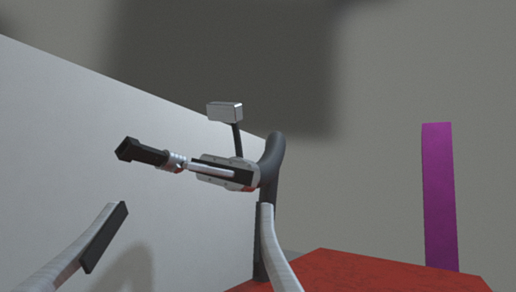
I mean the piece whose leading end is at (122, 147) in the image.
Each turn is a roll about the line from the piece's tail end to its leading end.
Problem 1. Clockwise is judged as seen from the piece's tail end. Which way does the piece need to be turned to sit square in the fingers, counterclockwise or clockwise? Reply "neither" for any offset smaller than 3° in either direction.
clockwise
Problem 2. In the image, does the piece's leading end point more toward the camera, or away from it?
toward
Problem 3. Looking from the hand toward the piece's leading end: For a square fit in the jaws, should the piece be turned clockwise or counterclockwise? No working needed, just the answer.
clockwise
